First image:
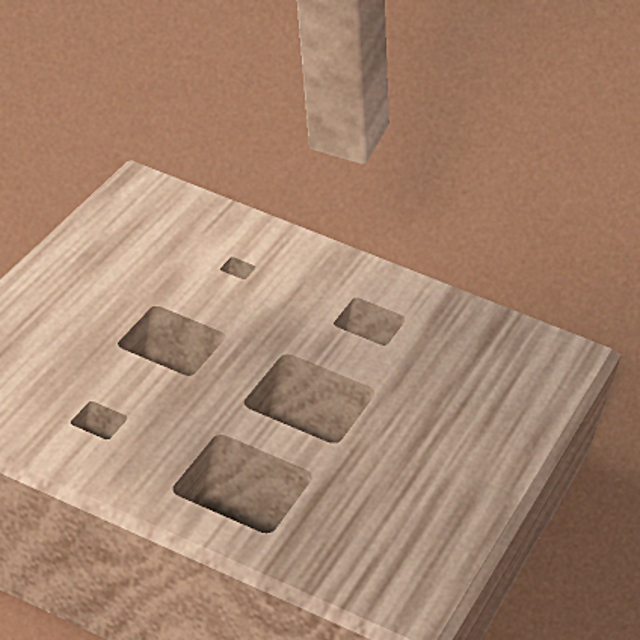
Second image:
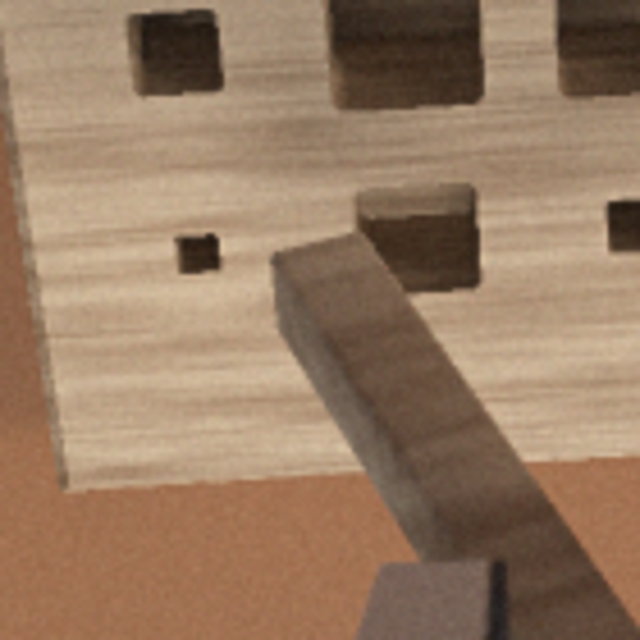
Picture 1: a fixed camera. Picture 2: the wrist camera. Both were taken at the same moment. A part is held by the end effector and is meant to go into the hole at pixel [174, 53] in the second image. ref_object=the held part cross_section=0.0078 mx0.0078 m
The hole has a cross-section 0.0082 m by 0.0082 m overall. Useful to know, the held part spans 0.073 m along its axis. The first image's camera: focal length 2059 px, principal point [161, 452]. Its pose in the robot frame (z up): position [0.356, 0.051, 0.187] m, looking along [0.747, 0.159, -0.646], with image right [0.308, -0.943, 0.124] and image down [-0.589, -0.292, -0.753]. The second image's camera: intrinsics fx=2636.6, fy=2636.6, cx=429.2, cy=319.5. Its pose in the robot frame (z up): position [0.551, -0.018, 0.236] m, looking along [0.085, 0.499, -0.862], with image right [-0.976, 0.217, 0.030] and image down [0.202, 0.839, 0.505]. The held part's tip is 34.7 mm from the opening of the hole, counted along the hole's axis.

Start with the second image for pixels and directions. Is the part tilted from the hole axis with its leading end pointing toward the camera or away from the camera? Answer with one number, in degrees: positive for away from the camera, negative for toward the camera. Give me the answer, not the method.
-2
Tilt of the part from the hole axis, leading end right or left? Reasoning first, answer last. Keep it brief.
Leading end at [320, 282]
30 mm back along its center line: [466, 504]
If it were straight, that would be at [317, 497]
The difference has a component of 150.8 px right
At about 14.41 px/mm, that's 150.8 / 14.41 = 10.5 mm
Its tail end leans asin(10.5 / 30) = 20° that way, so its leading end points left
Answer: left
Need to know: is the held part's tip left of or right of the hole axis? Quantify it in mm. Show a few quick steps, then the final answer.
Leading end at [320, 282], hole at [174, 53]
Gap along the axis ≈ 34.7 mm
Pushed straight in, it lands at [322, 91]
Its miss has a component of 150.2 px right
Scale that way ≈ 11.21 px/mm
Offset = 150.2 / 11.21 = 13.4 mm
Answer: 13.4 mm right
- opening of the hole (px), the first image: [370, 321]
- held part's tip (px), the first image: [349, 134]
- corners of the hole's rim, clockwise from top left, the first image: [354, 296], [408, 317], [385, 346], [331, 324]
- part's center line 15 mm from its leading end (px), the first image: [343, 47]
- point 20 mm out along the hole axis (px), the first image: [398, 200]
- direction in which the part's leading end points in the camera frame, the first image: [0.12, 0.56, 0.82]
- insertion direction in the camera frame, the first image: [-0.12, 0.75, 0.65]
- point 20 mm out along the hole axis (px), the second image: [161, 155]
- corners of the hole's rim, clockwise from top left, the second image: [123, 14], [216, 8], [225, 92], [134, 97]
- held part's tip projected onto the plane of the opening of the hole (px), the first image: [301, 355]
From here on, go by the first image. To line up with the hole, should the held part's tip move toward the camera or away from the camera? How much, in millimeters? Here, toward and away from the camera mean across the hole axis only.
11.0 mm away
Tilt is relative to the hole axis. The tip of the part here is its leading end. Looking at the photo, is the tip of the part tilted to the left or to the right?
To the right.
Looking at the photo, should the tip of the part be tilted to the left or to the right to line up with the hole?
To the left.
